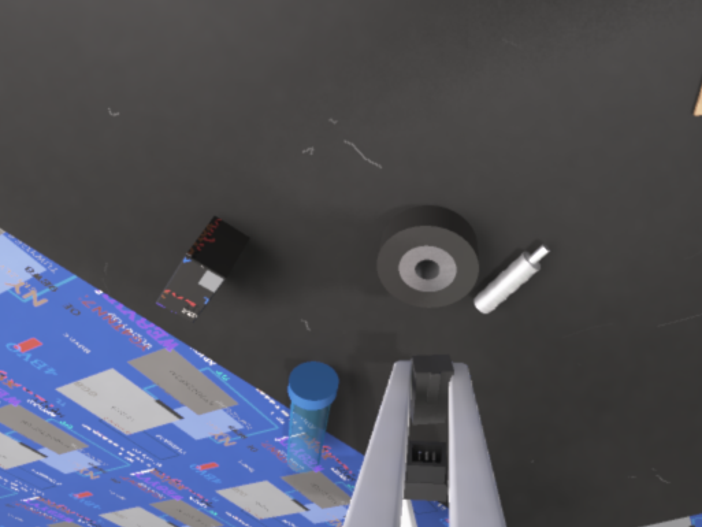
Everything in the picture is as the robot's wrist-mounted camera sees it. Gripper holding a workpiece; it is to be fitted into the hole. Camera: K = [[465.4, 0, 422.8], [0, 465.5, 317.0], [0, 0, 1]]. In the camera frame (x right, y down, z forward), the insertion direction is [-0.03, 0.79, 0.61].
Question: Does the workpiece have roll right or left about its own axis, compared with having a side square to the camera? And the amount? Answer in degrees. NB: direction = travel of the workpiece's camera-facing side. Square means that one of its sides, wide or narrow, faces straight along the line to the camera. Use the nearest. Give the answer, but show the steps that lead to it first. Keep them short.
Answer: Across its tip, its midline runs from (411, 416) to (442, 414)
Square to the camera, that would run from (410, 413) to (442, 417)
So it's rolled about 14° right
Answer: Right, 14°
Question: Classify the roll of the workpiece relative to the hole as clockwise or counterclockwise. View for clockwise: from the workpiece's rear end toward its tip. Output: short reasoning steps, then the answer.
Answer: Across its tip, its midline runs from (411, 416) to (442, 414)
Matched to the hole, that would run from (410, 414) to (442, 417)
So it's rolled about 11° counterclockwise
Answer: Counterclockwise
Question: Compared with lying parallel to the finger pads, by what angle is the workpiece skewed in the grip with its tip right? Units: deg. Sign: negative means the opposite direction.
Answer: -3
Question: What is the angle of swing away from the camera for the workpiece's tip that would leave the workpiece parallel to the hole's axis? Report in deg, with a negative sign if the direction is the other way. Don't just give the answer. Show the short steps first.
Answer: Tip at (426, 415)
20 mm back along its center line: (431, 376)
If it were straight, that would be at (428, 378)
The difference has a component of 1.5 px away from the camera
At about 2.03 px/mm, that's 1.5 / 2.03 = 0.7 mm
Its rear end leans asin(0.7 / 20) = 2° that way, so its tip points towards the camera
Answer: 2
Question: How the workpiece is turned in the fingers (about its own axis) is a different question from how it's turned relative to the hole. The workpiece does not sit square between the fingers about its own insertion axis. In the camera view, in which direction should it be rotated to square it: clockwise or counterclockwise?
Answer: Clockwise
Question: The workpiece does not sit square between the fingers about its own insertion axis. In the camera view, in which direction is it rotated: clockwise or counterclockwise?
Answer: Counterclockwise
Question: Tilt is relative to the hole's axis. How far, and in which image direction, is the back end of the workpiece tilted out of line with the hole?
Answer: 3° to the right
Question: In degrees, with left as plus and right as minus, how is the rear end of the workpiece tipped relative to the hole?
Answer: -3°
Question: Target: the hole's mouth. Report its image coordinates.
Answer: (426, 453)
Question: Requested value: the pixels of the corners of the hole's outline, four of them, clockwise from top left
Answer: (412, 443), (441, 445), (441, 463), (411, 461)
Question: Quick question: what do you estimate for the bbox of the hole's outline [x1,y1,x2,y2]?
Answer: [411, 443, 441, 463]
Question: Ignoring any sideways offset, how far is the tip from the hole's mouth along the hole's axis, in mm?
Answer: 25.0 mm
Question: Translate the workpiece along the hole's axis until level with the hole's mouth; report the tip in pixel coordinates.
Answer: (424, 456)
